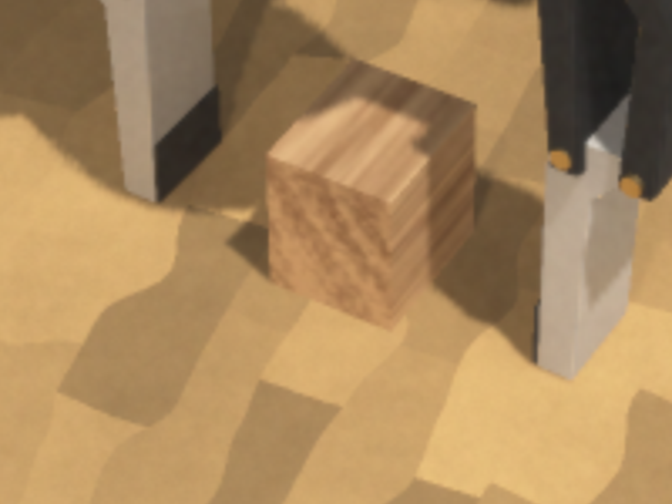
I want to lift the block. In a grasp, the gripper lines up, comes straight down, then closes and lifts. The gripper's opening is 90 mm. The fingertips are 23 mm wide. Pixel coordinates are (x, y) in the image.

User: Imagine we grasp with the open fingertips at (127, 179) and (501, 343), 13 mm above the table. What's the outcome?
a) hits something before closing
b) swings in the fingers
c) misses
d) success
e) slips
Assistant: d
